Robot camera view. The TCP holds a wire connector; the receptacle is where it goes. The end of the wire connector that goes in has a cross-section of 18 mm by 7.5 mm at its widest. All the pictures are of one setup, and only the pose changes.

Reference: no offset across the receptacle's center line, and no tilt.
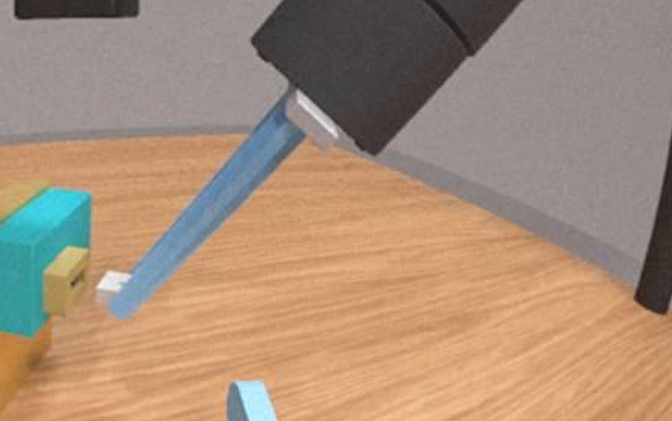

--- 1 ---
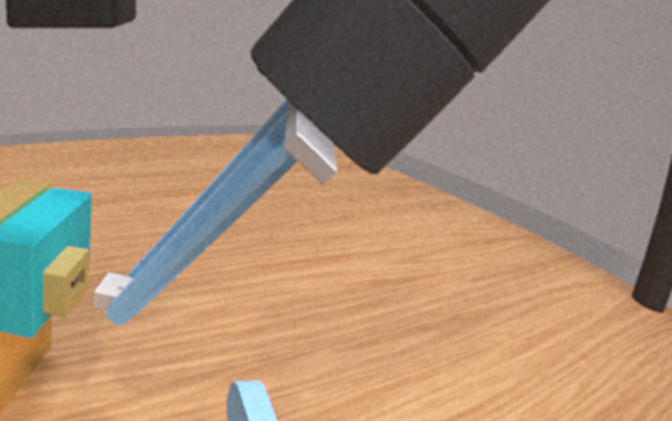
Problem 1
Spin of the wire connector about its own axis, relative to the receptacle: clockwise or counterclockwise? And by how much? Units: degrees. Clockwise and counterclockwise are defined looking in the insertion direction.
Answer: Counterclockwise, 4.4°
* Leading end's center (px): [100, 289]
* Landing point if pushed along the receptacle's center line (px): [78, 285]

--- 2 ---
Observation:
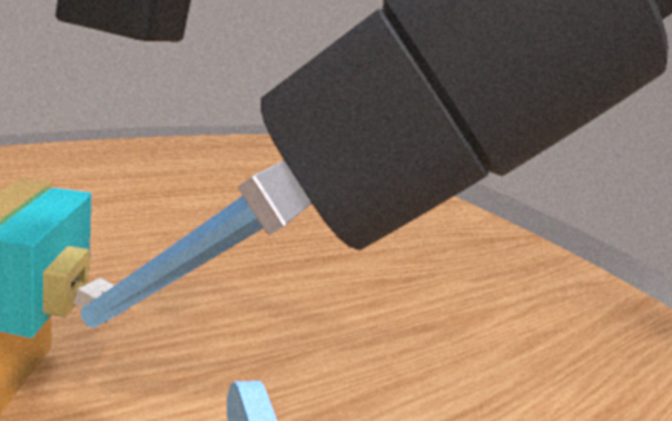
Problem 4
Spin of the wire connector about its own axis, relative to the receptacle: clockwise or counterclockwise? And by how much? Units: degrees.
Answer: Clockwise, 4.0°
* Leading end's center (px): [87, 290]
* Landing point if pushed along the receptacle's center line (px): [80, 289]

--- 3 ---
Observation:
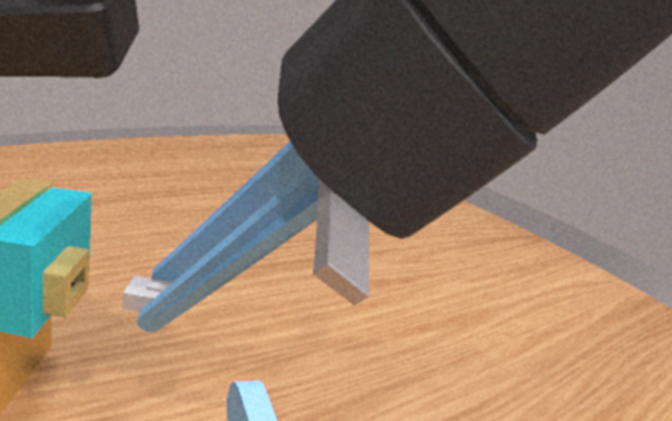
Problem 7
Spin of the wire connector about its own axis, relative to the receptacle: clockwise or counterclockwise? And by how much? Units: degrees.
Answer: 0.0°
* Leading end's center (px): [128, 291]
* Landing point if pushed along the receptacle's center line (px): [77, 282]

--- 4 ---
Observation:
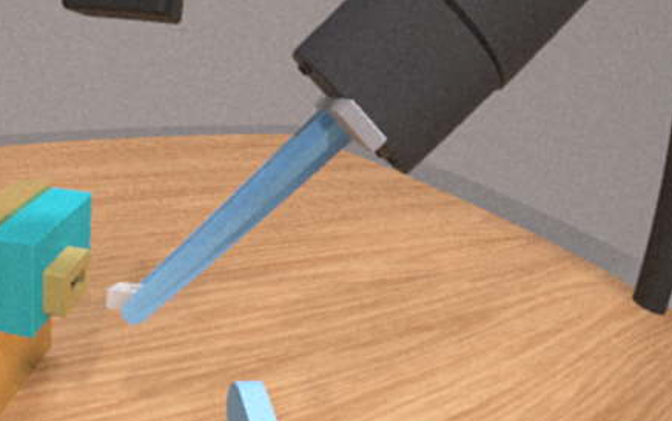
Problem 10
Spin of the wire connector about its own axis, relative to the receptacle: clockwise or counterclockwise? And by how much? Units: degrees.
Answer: Clockwise, 13.9°
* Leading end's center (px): [112, 294]
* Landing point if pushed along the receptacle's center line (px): [73, 287]

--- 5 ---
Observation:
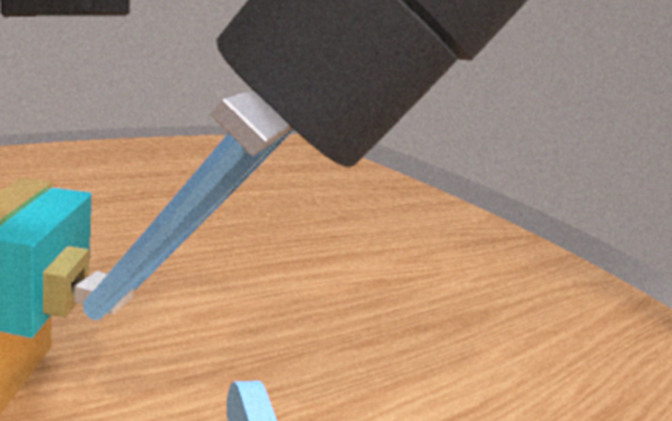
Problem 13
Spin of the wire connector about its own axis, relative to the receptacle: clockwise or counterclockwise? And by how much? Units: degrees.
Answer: 0.0°
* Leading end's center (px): [85, 286]
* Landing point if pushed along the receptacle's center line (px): [75, 284]

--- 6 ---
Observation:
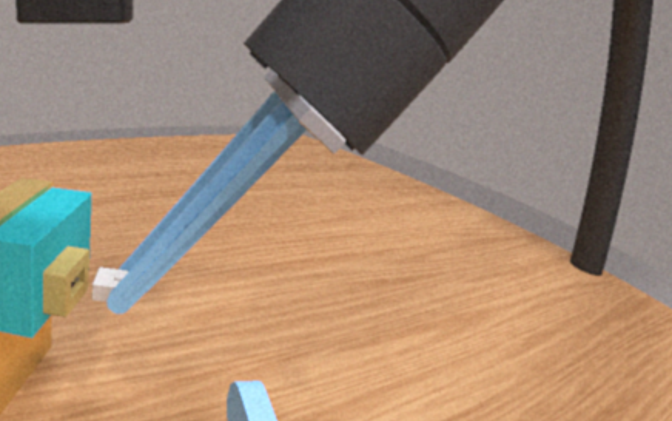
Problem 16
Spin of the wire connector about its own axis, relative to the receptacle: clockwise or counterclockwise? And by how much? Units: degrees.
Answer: 0.0°
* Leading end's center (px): [95, 283]
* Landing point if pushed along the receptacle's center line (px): [82, 281]

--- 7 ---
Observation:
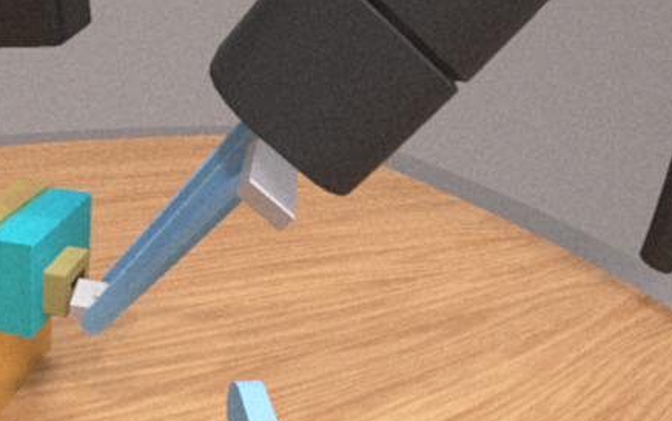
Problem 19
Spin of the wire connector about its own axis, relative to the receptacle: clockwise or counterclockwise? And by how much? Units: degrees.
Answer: Counterclockwise, 11.8°
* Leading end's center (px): [74, 298]
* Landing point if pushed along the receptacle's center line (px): [70, 297]
